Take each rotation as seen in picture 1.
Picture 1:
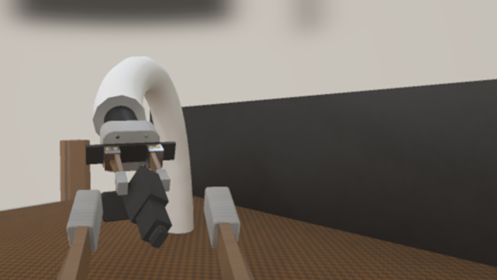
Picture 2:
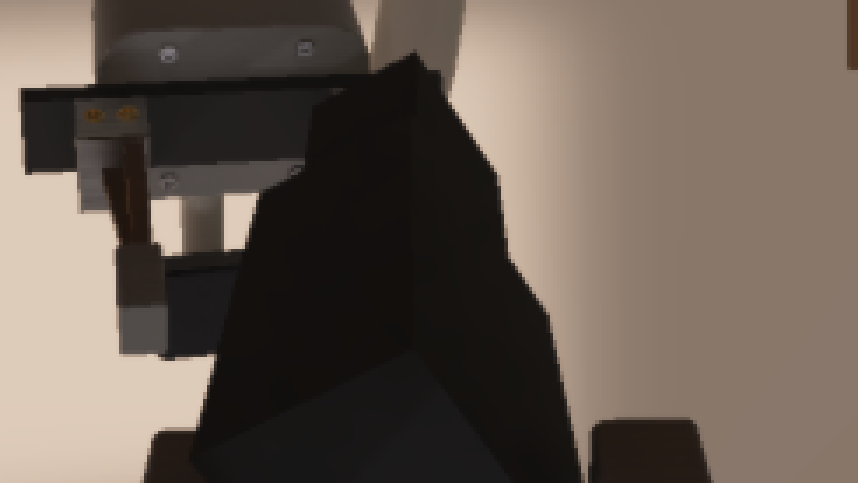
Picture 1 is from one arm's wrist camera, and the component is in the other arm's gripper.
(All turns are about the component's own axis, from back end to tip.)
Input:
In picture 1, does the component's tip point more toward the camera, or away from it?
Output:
toward

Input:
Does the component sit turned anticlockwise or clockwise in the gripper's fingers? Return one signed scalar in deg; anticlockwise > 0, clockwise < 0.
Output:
-30

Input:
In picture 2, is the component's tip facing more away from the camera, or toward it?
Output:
away

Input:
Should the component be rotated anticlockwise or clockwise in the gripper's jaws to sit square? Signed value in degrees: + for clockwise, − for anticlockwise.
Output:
-30
